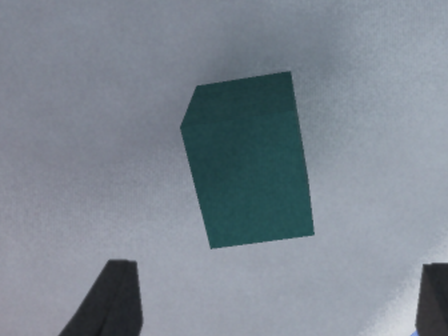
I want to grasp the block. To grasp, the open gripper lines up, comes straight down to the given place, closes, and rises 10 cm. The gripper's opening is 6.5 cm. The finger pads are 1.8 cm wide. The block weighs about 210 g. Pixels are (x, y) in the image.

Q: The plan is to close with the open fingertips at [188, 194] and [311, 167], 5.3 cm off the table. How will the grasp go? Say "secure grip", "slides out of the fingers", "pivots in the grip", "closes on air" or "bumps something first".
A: secure grip
